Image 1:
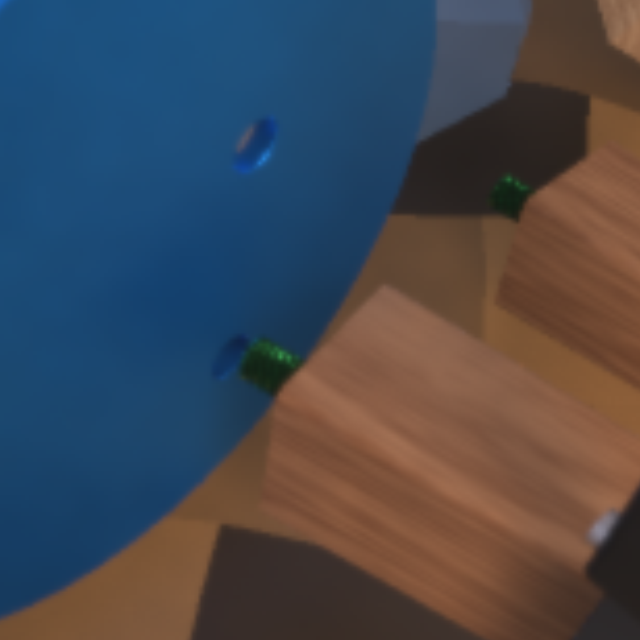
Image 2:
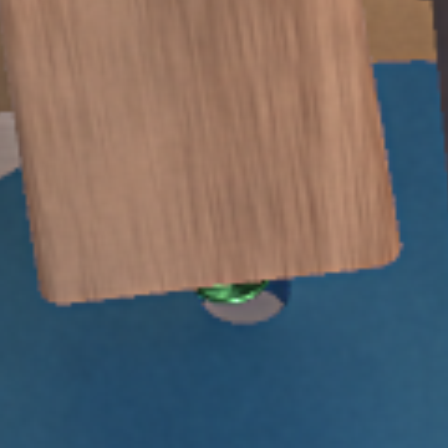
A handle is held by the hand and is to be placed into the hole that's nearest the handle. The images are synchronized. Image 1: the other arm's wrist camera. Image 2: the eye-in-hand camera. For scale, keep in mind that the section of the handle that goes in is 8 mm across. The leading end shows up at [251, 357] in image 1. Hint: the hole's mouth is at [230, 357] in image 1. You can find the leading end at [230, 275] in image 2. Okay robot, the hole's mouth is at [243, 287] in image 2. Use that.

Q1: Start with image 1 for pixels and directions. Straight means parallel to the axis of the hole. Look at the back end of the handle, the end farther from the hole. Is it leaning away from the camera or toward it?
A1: Away
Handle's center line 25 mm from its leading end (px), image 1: [385, 435]
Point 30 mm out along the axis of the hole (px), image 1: [374, 465]
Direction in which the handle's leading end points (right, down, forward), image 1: [-0.77, -0.46, 0.44]
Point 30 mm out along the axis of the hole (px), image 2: [246, 27]
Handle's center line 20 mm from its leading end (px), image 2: [204, 105]
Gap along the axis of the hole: 3.4 mm
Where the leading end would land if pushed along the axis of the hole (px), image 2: [230, 302]
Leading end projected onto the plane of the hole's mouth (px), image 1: [236, 345]
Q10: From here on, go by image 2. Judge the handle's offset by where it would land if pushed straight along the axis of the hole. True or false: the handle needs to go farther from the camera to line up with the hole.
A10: True
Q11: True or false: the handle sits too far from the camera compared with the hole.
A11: False
